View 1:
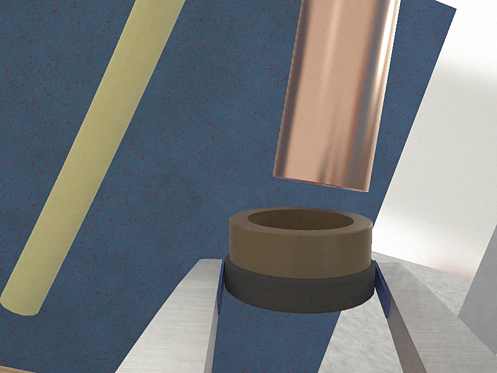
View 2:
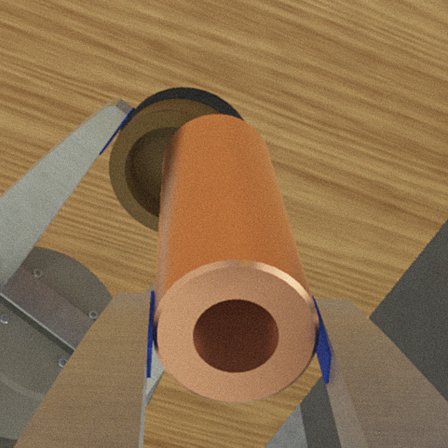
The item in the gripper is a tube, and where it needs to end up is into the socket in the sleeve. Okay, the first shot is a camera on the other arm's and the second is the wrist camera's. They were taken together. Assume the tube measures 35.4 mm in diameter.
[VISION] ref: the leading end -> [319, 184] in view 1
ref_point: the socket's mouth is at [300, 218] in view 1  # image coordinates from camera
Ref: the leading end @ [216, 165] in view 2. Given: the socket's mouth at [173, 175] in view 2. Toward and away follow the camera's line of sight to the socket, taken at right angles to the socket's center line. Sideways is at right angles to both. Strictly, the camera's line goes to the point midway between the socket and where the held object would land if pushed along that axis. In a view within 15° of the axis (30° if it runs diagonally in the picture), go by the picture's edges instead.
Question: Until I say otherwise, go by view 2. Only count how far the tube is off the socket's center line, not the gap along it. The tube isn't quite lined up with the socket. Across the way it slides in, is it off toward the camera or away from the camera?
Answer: toward
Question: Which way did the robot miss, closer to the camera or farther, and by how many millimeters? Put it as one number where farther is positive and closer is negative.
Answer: -14.9 mm
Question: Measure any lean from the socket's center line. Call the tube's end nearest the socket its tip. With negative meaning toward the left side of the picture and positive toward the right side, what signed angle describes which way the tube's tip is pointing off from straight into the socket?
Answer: -10.1°
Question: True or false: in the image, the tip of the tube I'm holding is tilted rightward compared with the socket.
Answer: False
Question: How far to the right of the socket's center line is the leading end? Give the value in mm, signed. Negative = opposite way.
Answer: +11.3
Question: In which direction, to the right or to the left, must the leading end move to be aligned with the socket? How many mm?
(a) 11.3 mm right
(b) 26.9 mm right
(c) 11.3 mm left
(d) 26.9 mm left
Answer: c
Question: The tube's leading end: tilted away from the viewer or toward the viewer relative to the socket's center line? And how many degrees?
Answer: 5.9° away
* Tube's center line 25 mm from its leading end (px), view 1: [330, 117]
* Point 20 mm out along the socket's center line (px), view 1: [301, 159]
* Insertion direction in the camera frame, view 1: [-0.01, 0.99, 0.13]
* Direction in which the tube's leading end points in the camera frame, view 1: [-0.17, 0.99, 0.00]
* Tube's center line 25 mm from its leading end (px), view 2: [219, 194]
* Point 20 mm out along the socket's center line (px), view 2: [161, 198]
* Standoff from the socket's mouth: 9.8 mm
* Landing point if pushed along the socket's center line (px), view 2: [220, 154]
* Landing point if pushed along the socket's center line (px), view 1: [318, 210]
